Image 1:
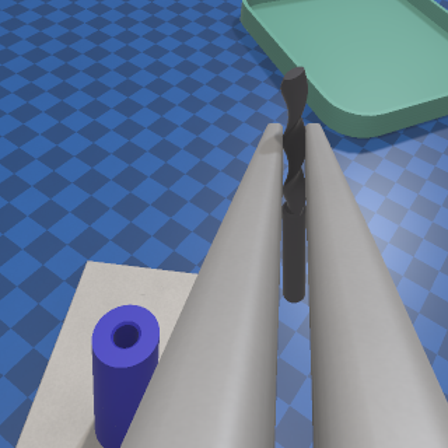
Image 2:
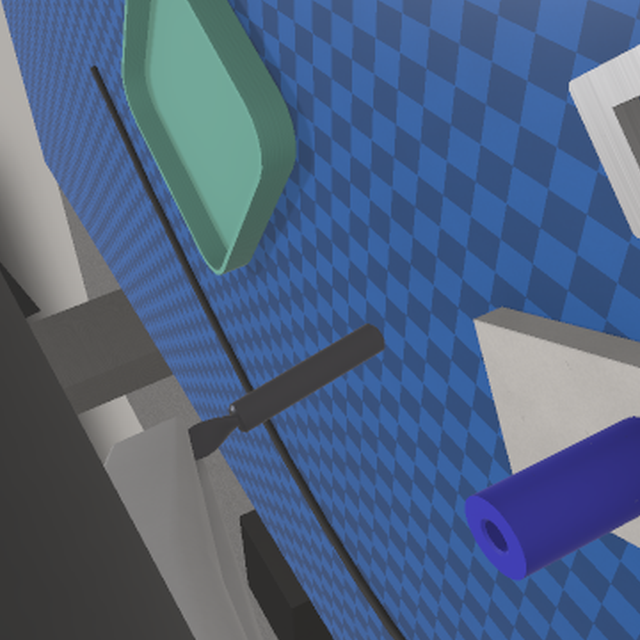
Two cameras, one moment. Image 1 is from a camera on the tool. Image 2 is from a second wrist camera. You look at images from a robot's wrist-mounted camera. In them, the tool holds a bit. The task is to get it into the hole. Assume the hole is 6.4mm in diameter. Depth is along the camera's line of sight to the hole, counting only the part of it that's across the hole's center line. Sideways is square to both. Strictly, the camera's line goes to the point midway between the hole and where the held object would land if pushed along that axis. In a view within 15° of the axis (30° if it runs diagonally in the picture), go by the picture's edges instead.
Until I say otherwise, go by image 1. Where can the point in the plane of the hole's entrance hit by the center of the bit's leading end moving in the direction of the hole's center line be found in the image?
[291, 307]
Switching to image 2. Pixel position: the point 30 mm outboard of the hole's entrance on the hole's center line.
[362, 605]
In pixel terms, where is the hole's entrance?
[494, 537]
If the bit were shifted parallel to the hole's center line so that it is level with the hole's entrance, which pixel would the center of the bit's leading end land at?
[401, 324]
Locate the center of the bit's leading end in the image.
[377, 335]
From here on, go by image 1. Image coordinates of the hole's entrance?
[126, 334]
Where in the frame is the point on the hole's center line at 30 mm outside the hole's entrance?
[126, 256]
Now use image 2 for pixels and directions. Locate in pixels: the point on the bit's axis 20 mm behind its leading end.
[293, 385]
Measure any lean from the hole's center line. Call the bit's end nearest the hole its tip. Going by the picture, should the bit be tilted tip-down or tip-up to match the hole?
tip-down
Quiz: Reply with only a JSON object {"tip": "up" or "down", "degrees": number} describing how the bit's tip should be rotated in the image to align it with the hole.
{"tip": "down", "degrees": 6}
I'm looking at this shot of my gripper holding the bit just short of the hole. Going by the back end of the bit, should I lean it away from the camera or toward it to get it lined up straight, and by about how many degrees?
Toward the camera, 4°
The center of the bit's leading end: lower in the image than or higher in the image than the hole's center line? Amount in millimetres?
Higher, 43.1 mm
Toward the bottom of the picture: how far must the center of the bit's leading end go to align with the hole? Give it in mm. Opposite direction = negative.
43.1
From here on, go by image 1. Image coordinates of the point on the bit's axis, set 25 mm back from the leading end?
[294, 230]
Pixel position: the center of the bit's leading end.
[294, 294]
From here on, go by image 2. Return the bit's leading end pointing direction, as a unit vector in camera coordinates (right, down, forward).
[0.86, -0.46, 0.20]
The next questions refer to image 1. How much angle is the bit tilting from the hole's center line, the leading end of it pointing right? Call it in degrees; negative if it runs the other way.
7
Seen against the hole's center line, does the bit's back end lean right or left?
Left
